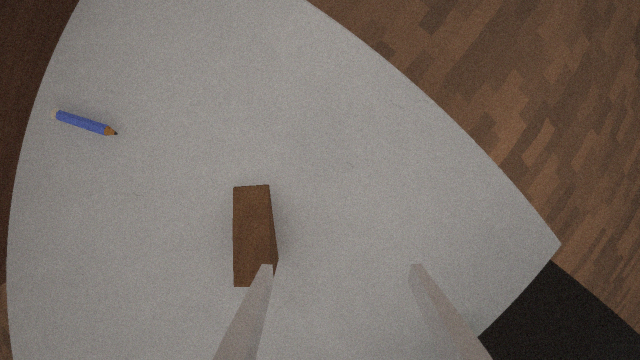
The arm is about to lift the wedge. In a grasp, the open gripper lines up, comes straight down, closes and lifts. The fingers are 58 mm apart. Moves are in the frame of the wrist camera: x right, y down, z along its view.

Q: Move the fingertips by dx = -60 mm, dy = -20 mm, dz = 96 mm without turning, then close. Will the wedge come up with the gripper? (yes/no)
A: no

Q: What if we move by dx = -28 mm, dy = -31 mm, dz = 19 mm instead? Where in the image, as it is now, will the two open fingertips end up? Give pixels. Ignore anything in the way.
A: [221, 196] and [341, 198]

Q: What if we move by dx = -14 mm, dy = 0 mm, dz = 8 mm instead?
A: [245, 266] and [373, 268]

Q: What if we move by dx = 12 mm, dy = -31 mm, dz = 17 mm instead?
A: [303, 197] and [424, 198]

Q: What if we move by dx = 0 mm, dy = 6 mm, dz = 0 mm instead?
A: [273, 286] and [408, 285]

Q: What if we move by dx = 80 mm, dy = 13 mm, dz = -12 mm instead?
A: [463, 304] and [559, 287]

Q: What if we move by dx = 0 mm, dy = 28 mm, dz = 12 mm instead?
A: [278, 320] and [398, 318]

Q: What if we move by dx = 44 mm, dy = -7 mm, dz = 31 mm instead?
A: [367, 242] and [467, 239]

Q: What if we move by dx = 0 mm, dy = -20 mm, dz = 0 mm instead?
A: [271, 227] and [411, 227]
